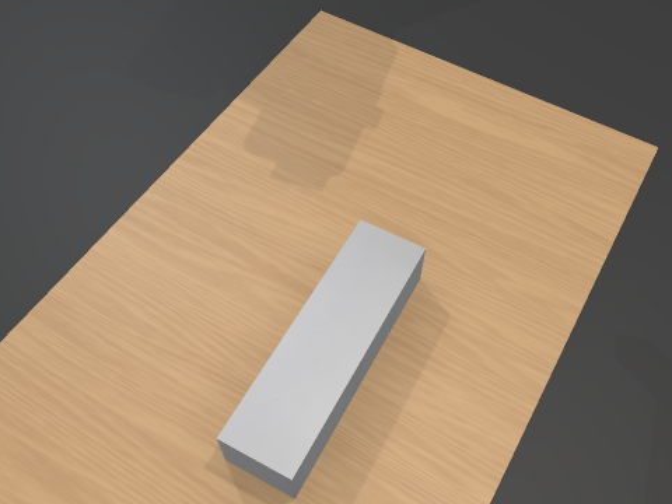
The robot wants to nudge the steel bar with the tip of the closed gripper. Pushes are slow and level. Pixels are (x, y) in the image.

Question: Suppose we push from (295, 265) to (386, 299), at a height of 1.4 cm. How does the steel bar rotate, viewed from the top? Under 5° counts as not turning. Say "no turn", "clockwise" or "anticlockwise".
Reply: clockwise

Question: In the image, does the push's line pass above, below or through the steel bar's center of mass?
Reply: Above it

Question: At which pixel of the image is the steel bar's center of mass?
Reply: (330, 349)
